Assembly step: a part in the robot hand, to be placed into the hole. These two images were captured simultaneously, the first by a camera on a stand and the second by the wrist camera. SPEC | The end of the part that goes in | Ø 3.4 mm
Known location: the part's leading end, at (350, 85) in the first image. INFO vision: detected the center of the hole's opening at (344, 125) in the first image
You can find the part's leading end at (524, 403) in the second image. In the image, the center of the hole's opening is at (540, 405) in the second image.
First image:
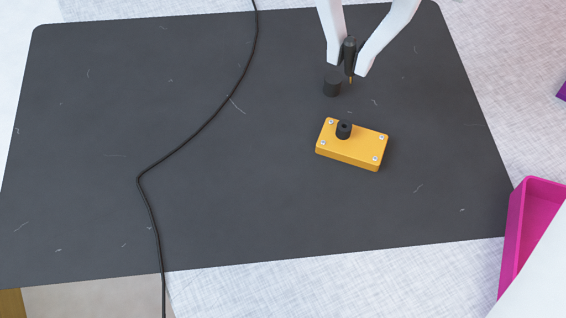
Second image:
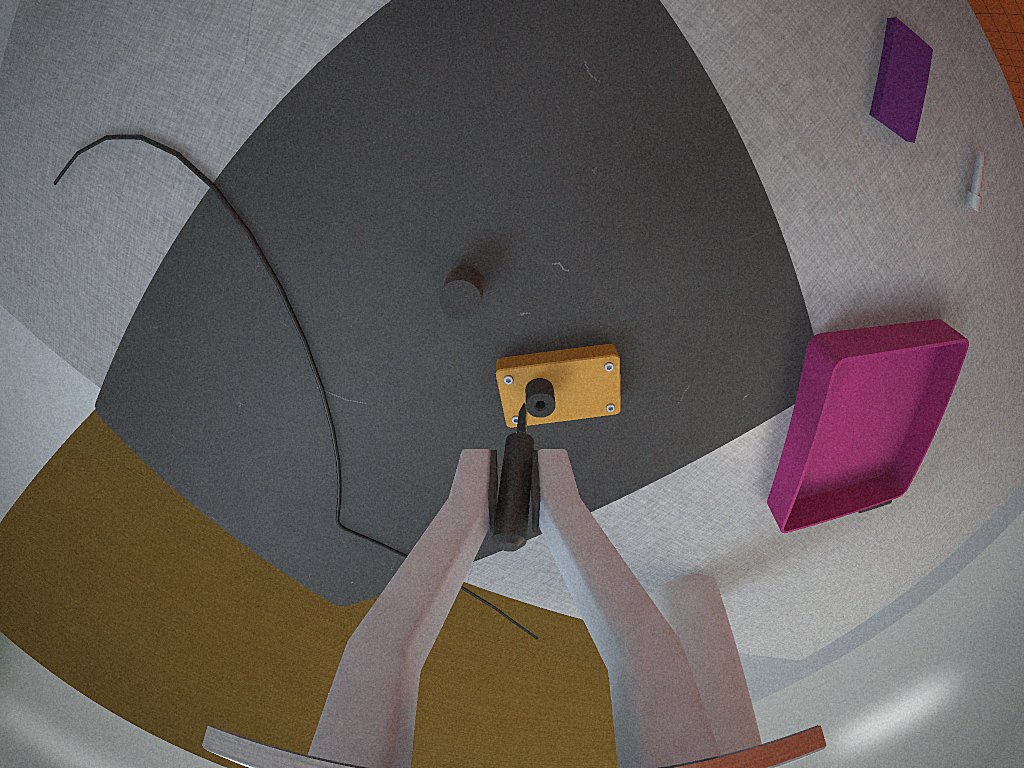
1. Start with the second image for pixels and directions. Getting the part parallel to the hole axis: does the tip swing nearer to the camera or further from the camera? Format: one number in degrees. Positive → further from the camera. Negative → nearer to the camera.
9
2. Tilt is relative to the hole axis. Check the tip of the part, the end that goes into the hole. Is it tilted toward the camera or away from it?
Toward the camera
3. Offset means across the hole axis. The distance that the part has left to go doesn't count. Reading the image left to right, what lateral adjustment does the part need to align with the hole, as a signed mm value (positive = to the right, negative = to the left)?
+7 mm
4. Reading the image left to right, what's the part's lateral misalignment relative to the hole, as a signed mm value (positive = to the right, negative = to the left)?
-7 mm
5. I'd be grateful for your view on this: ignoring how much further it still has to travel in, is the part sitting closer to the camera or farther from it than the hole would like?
closer
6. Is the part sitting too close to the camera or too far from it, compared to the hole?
Too close
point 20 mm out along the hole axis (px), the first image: (347, 111)
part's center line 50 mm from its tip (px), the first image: (350, 47)
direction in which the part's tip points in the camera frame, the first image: [0.13, 0.44, 0.89]
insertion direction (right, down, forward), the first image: [-0.02, 0.53, 0.85]
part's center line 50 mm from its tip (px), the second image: (511, 521)
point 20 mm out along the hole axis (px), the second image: (543, 434)
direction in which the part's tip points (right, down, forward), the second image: [0.09, -0.68, 0.73]
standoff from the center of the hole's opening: 27 mm
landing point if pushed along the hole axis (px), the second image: (523, 365)
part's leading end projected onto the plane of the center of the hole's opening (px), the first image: (346, 105)
